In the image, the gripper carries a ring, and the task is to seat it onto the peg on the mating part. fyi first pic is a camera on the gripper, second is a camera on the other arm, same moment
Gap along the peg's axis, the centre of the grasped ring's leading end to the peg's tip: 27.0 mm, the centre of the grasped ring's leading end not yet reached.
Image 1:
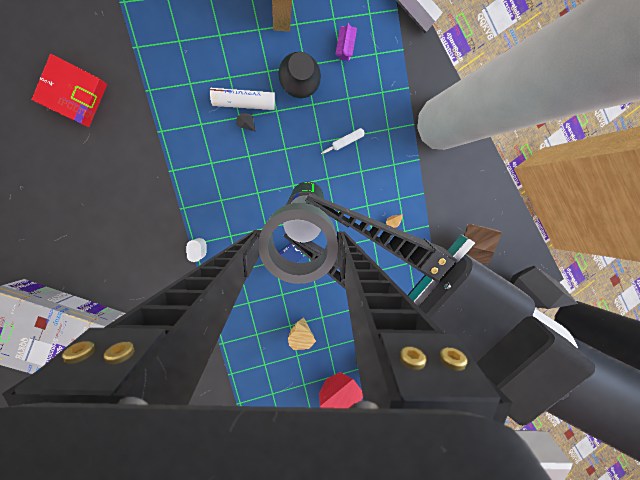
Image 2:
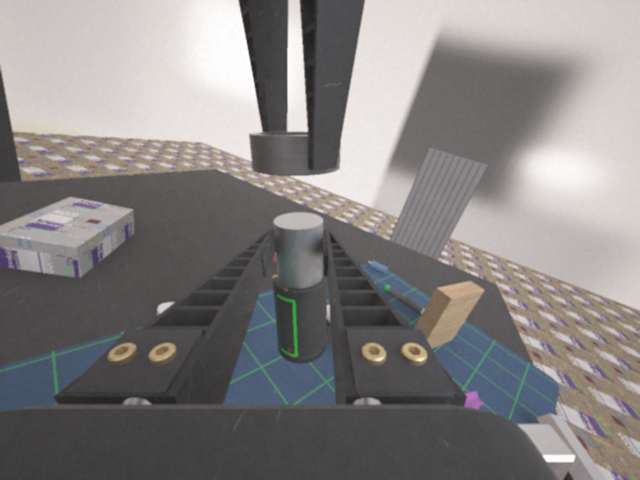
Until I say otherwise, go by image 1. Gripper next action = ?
It's lined up and straight, so slide it straight on.
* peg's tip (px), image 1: (302, 224)
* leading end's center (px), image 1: (300, 238)
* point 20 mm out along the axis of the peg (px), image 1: (300, 234)
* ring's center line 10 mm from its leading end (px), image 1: (298, 244)
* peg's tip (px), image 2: (298, 220)
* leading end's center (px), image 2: (296, 167)
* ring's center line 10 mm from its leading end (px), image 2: (295, 146)
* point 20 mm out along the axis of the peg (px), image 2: (297, 182)
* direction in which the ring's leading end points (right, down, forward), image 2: [0.00, 0.91, 0.42]
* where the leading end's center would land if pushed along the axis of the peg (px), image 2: (298, 220)
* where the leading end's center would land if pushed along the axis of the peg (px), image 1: (302, 224)
